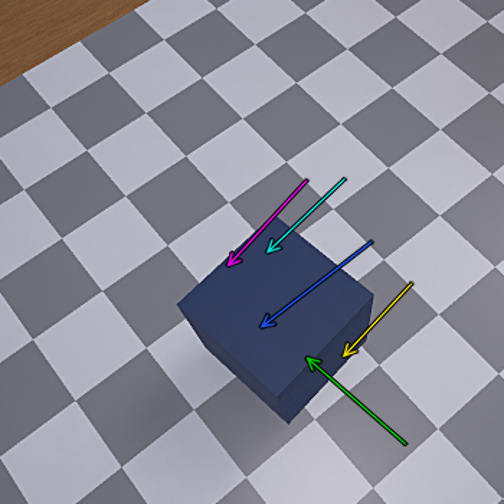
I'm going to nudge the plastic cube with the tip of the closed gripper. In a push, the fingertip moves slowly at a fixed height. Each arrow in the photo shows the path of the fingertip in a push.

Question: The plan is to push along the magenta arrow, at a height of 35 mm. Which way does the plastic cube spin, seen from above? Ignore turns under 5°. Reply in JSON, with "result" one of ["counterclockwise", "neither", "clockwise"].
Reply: {"result": "counterclockwise"}
